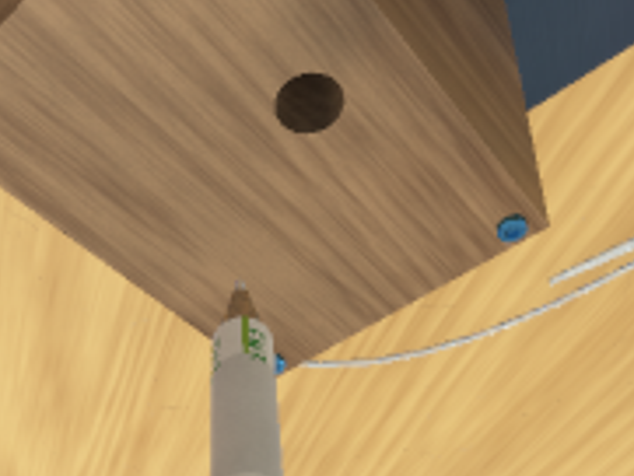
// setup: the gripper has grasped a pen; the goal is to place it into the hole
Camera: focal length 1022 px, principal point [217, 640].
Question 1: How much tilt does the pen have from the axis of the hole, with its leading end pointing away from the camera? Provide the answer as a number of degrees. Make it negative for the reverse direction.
22
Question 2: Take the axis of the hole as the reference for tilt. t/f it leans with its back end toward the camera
true
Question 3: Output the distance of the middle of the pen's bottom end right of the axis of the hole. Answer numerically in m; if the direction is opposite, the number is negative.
-0.0132
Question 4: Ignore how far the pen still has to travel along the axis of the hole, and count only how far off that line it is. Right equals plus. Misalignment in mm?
-13.2 mm
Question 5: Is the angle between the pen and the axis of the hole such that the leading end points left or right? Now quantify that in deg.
Left, 1 degree
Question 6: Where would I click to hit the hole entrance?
[309, 104]
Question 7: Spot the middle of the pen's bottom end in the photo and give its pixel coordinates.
[240, 281]
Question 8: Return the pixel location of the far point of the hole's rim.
[310, 133]
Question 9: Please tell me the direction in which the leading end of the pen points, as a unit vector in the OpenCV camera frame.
[0.00, -0.71, 0.70]
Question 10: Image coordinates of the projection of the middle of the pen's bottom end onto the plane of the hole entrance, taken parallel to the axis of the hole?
[232, 108]
